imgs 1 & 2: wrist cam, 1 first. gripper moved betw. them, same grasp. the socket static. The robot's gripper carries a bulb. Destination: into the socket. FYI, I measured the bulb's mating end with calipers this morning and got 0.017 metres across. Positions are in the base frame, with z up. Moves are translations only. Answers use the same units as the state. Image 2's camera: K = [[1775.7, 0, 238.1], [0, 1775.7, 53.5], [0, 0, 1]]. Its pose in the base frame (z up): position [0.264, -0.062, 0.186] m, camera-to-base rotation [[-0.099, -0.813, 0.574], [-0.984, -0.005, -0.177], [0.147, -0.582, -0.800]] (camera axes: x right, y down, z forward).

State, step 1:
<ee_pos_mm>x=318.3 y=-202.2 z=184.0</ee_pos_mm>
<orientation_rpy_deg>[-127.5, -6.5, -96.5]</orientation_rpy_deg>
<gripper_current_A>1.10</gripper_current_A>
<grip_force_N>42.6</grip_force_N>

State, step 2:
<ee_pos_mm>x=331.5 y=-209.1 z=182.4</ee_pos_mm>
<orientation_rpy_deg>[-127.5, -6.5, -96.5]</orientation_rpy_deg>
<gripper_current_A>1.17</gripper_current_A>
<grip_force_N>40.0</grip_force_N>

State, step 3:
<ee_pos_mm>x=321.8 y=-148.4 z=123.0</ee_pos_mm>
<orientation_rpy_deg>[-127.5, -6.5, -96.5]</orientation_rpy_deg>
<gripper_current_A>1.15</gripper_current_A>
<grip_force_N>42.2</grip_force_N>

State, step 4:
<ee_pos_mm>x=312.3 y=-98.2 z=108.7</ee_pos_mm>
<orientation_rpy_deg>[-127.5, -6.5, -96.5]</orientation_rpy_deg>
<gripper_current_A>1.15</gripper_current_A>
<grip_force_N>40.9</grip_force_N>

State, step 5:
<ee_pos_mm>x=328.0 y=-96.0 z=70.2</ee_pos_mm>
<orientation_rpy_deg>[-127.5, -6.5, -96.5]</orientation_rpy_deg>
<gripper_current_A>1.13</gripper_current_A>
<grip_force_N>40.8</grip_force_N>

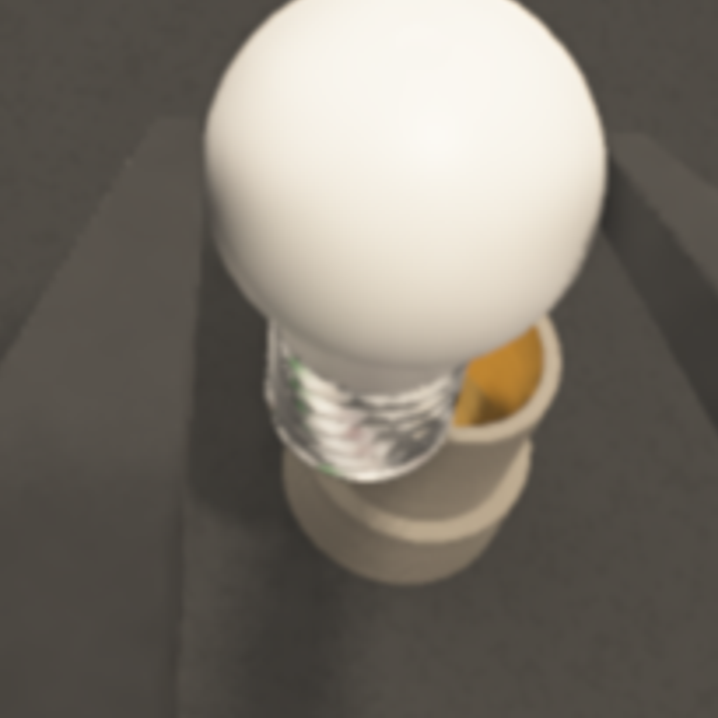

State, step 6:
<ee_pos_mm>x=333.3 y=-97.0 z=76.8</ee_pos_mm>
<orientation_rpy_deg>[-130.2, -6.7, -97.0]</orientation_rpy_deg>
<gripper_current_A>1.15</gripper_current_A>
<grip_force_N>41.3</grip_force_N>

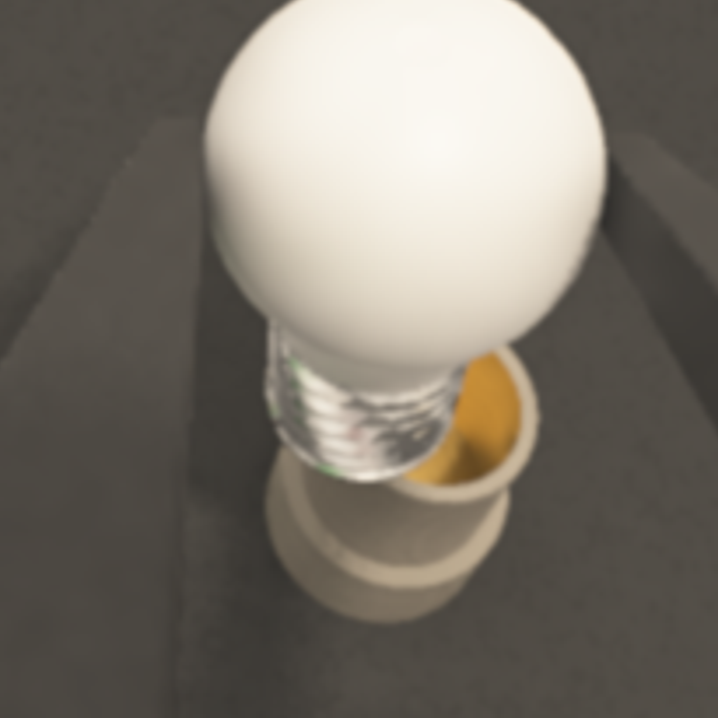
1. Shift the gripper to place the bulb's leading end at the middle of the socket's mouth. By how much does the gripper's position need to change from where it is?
x=6.6 y=-12.0 z=-16.2
